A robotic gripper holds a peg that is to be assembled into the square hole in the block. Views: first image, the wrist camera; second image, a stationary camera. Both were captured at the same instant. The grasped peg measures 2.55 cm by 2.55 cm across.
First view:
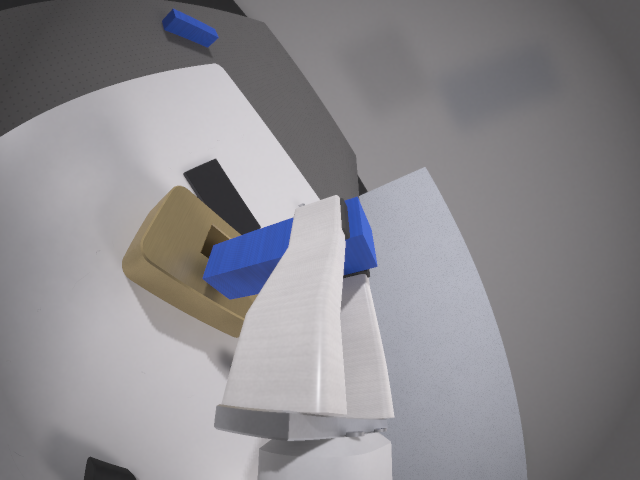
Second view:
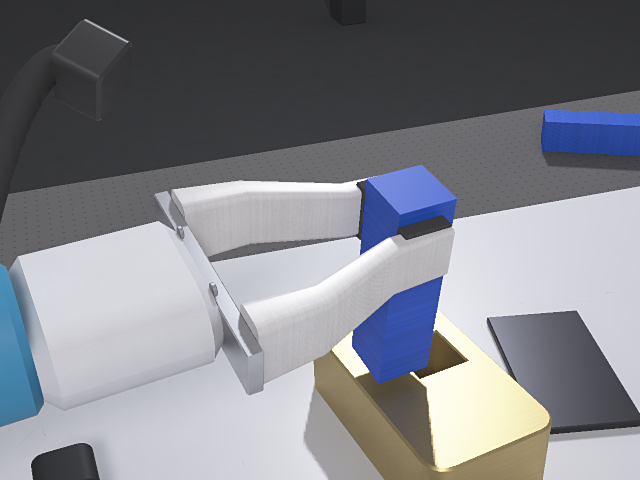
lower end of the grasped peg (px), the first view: x=221, y=272
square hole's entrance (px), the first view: x=220, y=248
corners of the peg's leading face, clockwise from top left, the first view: x=213, y=245, x=237, y=267, x=229, y=299, x=202, y=278
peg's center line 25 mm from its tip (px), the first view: x=252, y=264
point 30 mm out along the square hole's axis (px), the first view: x=250, y=232
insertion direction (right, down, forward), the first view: [-0.84, 0.35, 0.41]
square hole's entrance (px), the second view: x=428, y=353
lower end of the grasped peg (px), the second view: x=388, y=356
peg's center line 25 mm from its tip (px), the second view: x=394, y=316
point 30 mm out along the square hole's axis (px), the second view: x=431, y=301
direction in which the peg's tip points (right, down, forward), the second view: [-0.04, 0.78, 0.63]
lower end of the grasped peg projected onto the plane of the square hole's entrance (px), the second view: x=388, y=369
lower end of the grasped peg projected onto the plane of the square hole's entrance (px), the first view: x=213, y=276
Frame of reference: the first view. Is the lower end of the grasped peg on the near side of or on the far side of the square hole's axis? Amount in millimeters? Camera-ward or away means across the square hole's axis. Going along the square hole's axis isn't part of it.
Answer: near side, 17.5 mm
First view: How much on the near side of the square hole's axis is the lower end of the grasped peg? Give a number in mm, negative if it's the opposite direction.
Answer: +17.5
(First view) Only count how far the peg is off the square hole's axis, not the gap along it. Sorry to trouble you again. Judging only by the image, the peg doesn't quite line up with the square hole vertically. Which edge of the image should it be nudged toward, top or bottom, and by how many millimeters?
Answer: Top, 14.6 mm
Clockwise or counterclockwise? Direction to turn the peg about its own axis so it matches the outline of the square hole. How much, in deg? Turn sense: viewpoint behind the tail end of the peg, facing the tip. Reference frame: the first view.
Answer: 0°
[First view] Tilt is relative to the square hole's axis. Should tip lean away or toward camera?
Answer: away
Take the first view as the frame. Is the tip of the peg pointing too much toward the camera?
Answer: Yes
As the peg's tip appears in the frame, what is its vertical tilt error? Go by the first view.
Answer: Tip tilted up
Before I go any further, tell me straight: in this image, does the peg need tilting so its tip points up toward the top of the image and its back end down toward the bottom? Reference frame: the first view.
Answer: No
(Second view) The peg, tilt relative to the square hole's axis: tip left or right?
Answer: left
